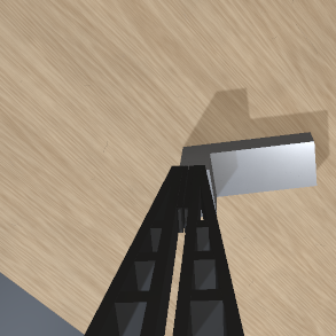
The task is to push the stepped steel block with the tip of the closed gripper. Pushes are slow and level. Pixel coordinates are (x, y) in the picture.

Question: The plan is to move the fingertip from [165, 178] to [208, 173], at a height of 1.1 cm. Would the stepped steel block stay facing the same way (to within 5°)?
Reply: Yes
